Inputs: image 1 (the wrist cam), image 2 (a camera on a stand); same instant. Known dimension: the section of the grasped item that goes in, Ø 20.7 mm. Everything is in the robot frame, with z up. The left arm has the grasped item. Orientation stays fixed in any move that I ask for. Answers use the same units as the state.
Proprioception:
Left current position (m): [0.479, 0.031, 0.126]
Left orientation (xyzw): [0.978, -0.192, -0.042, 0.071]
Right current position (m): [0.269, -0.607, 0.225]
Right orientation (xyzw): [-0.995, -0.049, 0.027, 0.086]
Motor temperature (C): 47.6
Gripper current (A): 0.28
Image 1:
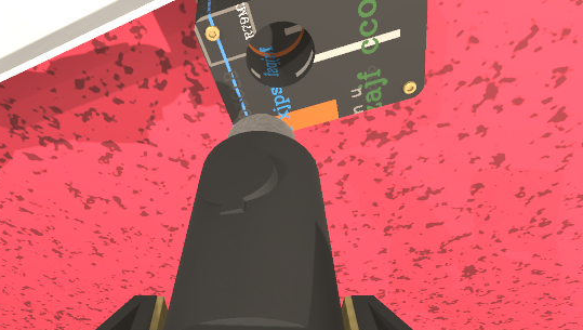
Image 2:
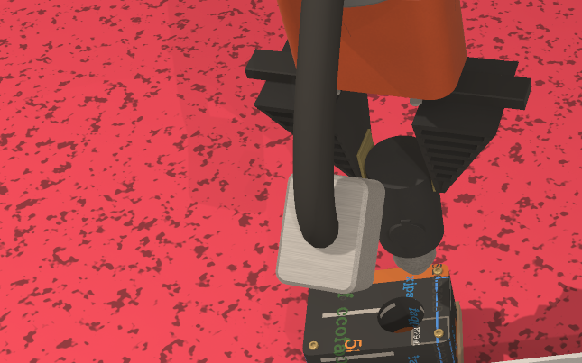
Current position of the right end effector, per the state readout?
[0.269, -0.607, 0.225]
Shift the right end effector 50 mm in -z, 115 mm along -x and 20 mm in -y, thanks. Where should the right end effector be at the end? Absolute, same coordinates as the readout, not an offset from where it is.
[0.154, -0.627, 0.175]
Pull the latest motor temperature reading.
47.6 C
